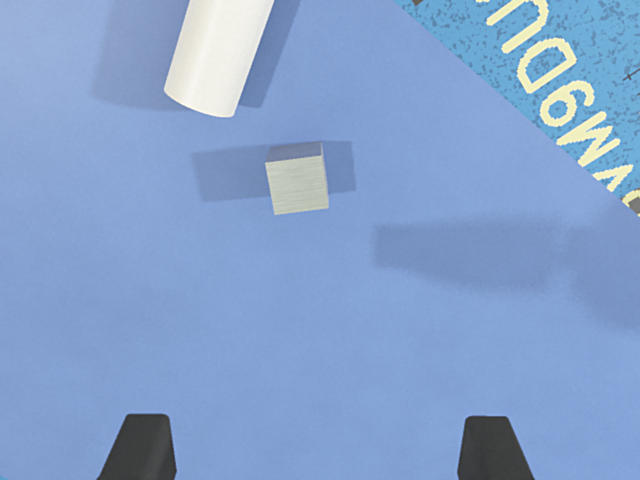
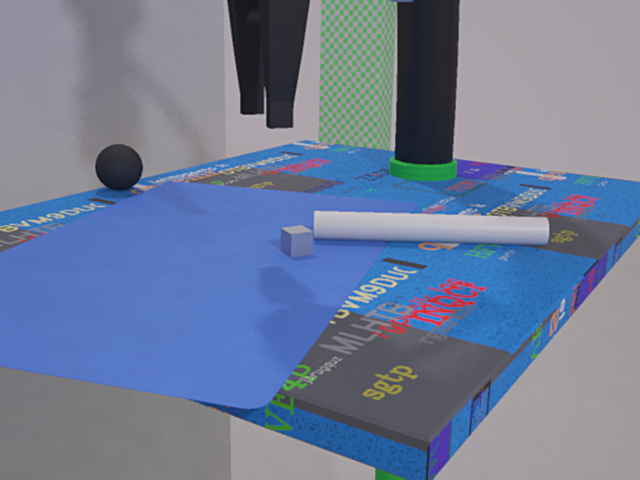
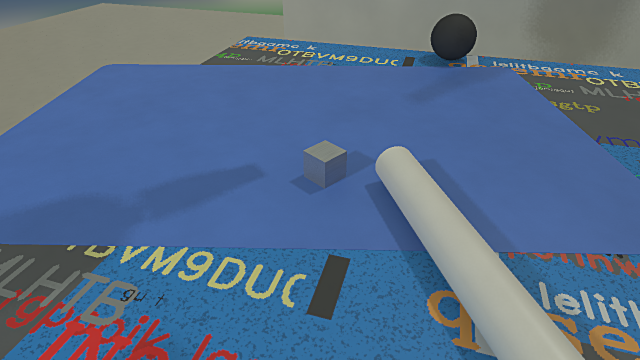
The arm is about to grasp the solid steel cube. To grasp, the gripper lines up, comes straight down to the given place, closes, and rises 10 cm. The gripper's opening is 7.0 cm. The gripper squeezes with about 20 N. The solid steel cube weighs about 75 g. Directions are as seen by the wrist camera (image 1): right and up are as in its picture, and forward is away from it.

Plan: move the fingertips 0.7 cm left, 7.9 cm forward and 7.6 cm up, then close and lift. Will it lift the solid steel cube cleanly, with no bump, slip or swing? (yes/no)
yes

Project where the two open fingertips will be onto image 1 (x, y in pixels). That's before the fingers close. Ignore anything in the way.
(208, 172) and (389, 173)

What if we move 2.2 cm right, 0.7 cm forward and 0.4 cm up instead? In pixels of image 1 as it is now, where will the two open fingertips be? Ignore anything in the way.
(266, 418) and (538, 420)

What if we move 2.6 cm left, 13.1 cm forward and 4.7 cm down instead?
(191, 441) and (336, 442)

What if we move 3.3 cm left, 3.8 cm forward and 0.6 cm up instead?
(98, 380) and (322, 381)

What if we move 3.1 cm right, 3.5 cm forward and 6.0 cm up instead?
(306, 205) and (533, 207)

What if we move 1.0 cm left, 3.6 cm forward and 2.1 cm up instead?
(172, 333) and (399, 335)
